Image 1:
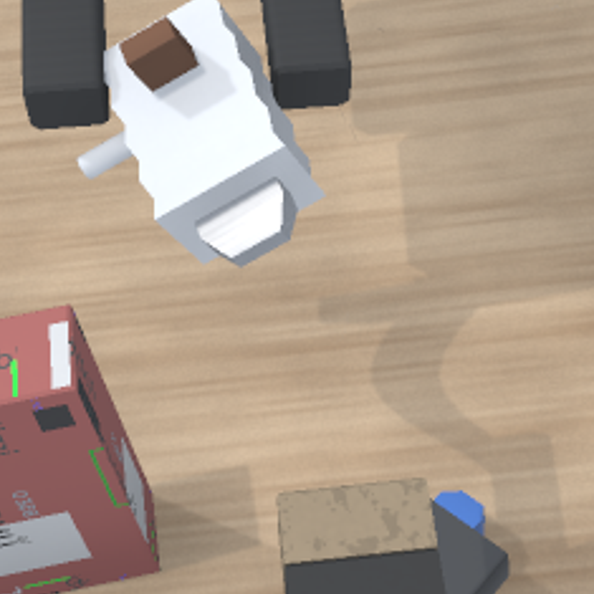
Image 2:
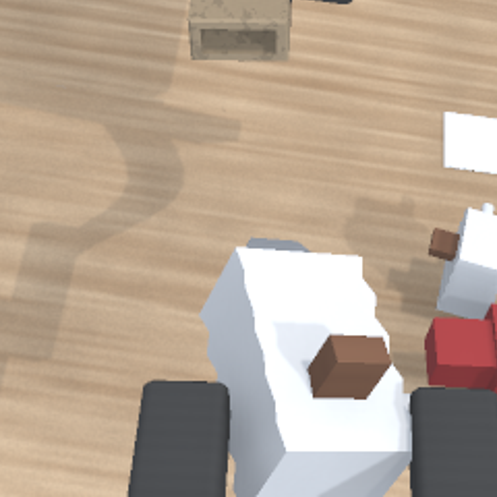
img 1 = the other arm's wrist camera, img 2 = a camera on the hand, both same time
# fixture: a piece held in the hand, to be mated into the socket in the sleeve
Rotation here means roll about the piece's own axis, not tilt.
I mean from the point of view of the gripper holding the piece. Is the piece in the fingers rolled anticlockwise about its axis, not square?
No
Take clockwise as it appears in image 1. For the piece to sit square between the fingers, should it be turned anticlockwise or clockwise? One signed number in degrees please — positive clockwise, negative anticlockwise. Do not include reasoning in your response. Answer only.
23
